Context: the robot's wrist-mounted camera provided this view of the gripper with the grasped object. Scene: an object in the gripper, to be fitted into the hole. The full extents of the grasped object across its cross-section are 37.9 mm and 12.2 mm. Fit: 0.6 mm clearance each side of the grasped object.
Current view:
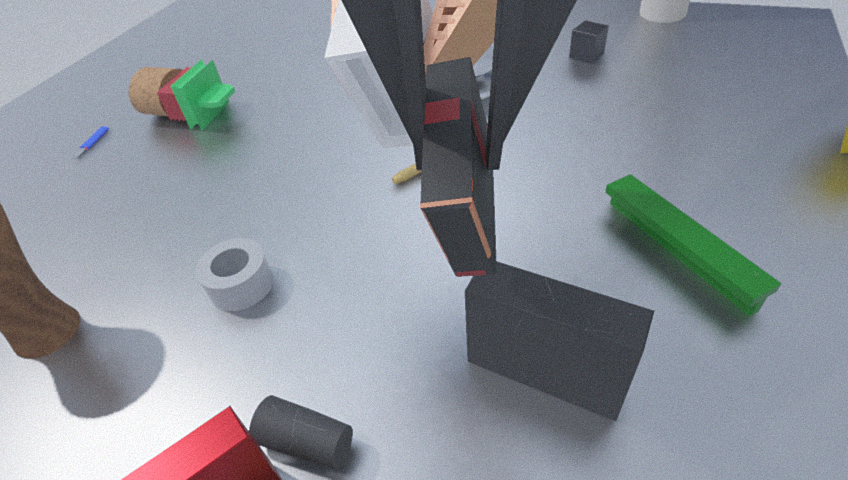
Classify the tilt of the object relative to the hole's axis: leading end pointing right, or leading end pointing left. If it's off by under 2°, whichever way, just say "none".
Left
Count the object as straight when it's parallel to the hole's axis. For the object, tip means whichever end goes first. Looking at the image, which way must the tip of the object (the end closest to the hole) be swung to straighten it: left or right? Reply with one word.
right
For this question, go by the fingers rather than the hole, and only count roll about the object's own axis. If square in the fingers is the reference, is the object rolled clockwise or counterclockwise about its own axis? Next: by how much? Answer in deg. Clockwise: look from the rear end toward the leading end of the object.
12° counterclockwise
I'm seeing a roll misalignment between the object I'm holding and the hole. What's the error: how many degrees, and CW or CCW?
2° CW
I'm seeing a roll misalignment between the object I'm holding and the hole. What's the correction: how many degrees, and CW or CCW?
2° CCW
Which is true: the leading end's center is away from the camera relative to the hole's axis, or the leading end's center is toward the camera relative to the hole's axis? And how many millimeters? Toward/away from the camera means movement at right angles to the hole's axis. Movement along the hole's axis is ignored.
14 mm toward
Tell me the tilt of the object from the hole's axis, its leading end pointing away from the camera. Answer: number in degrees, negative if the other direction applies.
5
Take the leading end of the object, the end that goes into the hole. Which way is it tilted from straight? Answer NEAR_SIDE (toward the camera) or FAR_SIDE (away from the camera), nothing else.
FAR_SIDE
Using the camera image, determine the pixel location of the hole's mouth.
(387, 104)
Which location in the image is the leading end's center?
(462, 106)
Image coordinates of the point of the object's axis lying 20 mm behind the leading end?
(462, 159)
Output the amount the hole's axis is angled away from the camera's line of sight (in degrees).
52
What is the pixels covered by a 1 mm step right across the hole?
3.0
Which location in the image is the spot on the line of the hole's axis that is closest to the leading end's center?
(383, 123)
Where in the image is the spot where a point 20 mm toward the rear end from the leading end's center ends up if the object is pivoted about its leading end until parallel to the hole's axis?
(457, 162)
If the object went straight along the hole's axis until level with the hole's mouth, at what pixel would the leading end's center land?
(464, 85)
